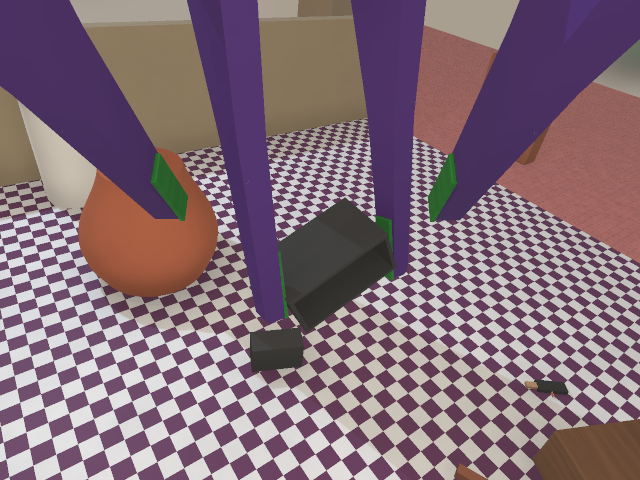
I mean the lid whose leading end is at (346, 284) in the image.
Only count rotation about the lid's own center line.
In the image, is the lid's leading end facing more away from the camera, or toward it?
toward
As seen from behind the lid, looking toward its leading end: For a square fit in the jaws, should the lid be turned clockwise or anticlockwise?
anticlockwise
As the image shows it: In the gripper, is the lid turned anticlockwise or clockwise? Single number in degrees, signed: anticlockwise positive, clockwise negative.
25
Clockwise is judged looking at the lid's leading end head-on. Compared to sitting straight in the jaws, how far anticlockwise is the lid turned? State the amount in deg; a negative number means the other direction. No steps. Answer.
25
